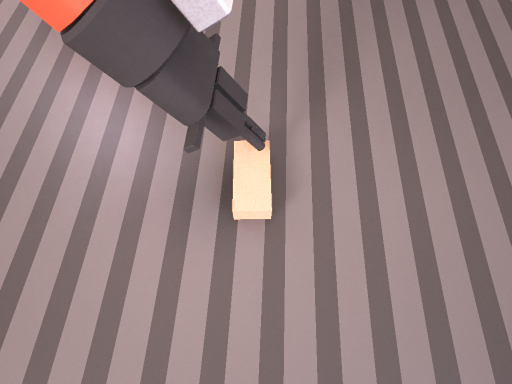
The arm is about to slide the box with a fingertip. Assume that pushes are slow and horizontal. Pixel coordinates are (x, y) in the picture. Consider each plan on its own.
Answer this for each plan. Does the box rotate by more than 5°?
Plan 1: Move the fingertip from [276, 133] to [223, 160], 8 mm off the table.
Yes.
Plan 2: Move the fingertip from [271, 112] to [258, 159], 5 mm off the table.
No.
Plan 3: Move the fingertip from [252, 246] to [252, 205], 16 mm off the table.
No.
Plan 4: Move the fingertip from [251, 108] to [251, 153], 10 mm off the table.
No.
